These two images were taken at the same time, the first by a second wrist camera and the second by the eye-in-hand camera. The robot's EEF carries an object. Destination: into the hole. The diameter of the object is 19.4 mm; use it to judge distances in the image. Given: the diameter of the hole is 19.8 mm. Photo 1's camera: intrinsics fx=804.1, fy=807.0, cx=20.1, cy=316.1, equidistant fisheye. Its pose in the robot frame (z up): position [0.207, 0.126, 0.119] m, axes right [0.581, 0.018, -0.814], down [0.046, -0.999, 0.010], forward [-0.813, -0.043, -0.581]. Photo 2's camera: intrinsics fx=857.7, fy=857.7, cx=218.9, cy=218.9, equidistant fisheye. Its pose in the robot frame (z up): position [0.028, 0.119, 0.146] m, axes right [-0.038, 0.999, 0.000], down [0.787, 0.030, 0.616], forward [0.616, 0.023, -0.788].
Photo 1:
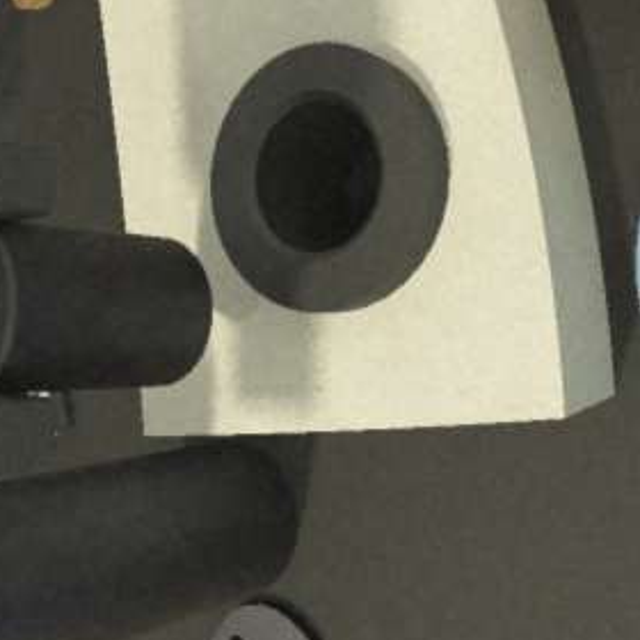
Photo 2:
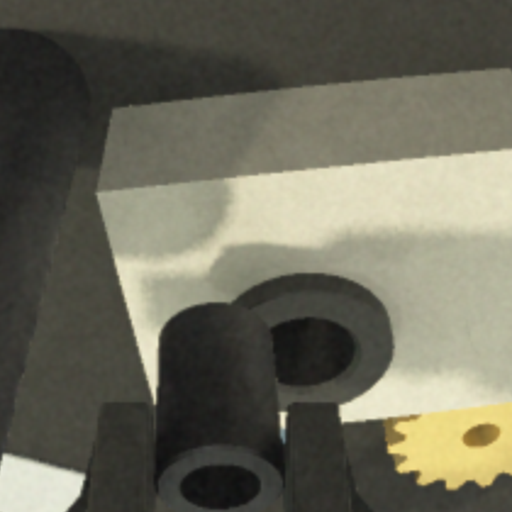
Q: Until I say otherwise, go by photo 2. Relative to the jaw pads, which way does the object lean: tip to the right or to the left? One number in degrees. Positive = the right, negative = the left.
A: -2
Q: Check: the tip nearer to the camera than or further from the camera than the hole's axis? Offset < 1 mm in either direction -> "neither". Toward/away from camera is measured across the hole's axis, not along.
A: nearer
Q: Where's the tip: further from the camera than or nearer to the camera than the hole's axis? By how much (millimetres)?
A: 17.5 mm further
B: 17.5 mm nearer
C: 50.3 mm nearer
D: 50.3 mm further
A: B
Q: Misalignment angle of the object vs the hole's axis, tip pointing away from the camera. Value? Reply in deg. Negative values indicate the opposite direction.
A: 0
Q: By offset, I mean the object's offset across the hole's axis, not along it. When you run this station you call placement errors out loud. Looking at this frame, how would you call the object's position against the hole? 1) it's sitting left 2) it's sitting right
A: 1
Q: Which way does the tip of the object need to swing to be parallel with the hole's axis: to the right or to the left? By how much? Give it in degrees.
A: right, 2°
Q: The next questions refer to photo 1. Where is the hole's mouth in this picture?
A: (309, 174)
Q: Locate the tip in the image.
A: (157, 311)
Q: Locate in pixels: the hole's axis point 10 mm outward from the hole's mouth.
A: (262, 164)
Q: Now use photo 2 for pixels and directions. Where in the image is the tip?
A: (215, 343)
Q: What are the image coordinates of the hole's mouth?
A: (305, 357)
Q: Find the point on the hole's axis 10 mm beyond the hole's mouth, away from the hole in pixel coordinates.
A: (309, 397)
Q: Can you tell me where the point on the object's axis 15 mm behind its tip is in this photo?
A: (217, 411)
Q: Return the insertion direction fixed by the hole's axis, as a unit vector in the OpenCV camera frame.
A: [0.00, -0.62, 0.79]
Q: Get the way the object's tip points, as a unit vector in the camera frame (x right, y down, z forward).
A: [-0.03, -0.61, 0.79]
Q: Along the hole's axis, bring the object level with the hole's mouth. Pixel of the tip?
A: (215, 296)
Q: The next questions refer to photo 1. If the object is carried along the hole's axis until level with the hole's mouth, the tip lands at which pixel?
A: (215, 311)
